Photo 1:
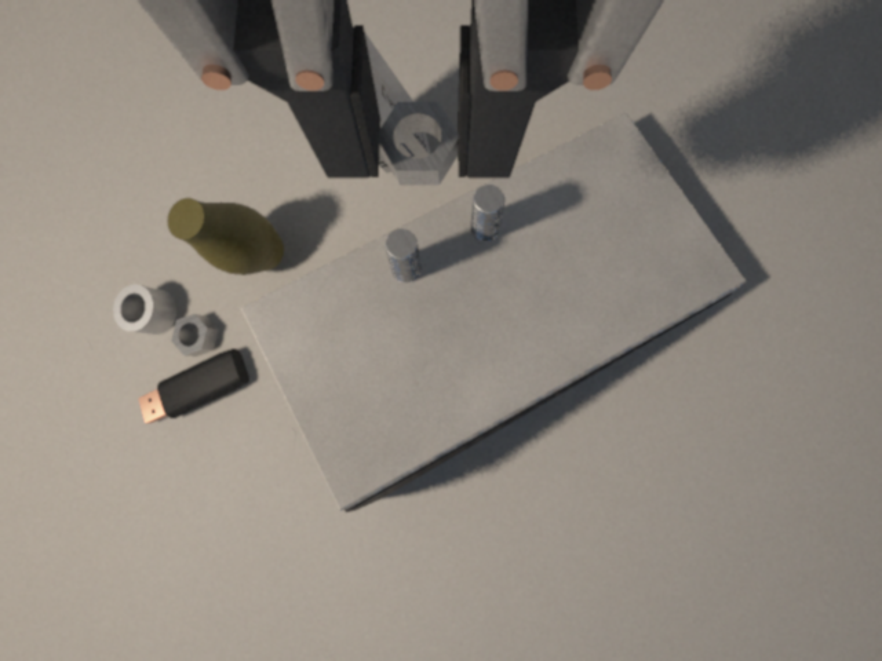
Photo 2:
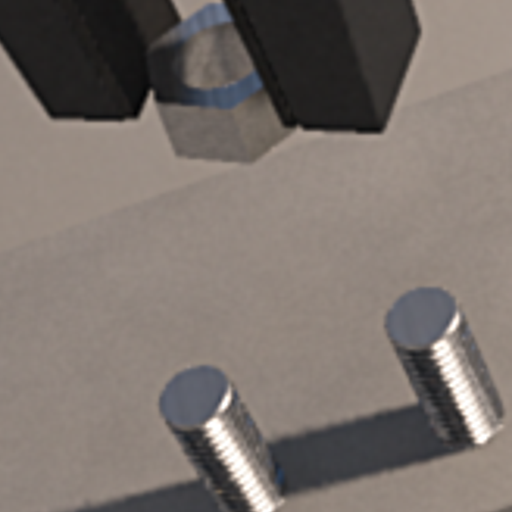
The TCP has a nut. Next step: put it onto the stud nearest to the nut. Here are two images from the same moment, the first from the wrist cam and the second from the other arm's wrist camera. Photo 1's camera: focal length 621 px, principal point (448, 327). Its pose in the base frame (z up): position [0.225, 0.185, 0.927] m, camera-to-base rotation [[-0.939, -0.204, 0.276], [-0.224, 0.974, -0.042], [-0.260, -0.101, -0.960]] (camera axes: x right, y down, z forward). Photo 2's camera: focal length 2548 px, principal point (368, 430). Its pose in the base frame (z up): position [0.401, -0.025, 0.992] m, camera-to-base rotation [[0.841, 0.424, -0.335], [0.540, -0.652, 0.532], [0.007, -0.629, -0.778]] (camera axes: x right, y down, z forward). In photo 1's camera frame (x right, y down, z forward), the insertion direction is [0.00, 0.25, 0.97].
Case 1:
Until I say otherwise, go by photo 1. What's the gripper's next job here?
Swing the nut's back end 3° right and 5° away from the camera, pivoting on its leading end. Move the nut 8.2 mm left and 3.5 mm towards the camera. Then slide it straight on.
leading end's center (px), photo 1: (420, 153)
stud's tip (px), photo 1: (401, 243)
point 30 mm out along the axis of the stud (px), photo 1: (392, 197)
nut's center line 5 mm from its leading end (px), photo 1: (418, 143)
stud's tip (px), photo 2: (421, 315)
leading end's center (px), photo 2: (240, 111)
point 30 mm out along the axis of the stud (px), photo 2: (351, 160)
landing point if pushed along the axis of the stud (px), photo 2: (354, 341)
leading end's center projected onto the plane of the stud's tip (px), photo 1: (426, 228)
